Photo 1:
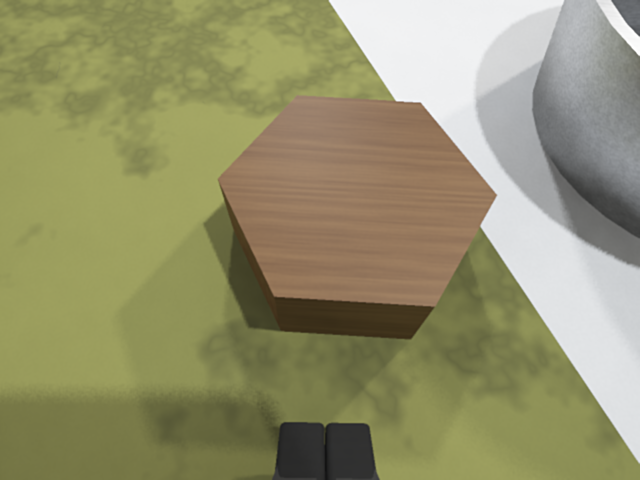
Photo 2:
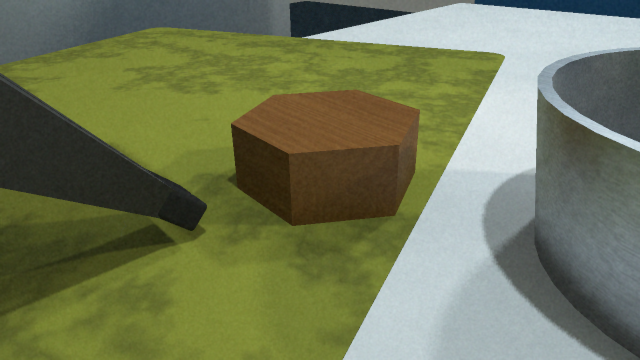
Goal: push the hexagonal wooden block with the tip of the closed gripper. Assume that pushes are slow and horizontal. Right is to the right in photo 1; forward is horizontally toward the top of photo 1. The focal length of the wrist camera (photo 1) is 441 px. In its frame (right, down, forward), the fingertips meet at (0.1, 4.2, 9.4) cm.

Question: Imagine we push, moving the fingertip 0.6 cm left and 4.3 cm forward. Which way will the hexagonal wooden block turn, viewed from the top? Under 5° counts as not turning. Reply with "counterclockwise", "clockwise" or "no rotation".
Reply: clockwise

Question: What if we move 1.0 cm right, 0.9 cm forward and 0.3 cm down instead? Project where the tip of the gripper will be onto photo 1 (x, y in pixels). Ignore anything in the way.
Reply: (368, 394)

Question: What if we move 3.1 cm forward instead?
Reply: (323, 302)

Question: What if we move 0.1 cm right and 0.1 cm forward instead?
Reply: (327, 431)

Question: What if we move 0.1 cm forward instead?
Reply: (324, 435)

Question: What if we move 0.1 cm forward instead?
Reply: (324, 432)
